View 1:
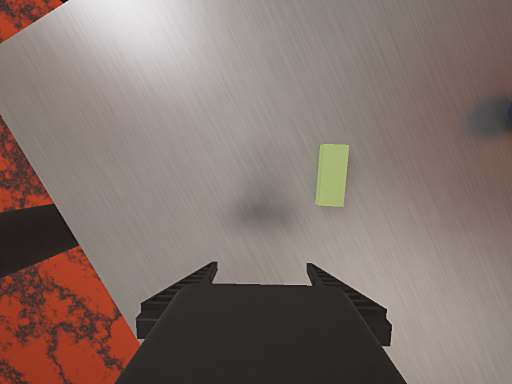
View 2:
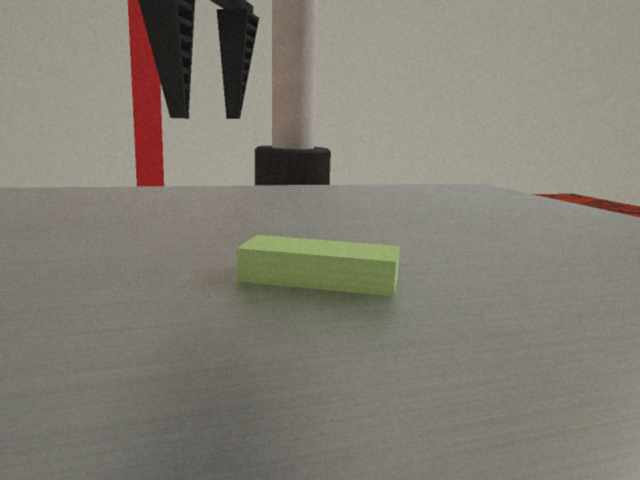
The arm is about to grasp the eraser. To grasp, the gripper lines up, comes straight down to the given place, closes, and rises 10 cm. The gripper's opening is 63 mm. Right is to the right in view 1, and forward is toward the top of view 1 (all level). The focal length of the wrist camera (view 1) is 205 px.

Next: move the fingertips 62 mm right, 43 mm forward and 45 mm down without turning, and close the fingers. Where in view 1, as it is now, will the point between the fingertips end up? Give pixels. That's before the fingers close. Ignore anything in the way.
(331, 197)

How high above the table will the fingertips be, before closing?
8 mm

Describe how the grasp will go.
It's held firmly, and lifts cleanly.

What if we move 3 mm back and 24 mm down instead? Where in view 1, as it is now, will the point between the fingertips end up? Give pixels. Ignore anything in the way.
(261, 255)

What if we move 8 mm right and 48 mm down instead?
(270, 242)

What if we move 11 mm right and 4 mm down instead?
(277, 264)

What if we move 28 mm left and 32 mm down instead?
(230, 248)

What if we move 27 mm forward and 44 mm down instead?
(262, 215)

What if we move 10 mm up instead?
(261, 273)
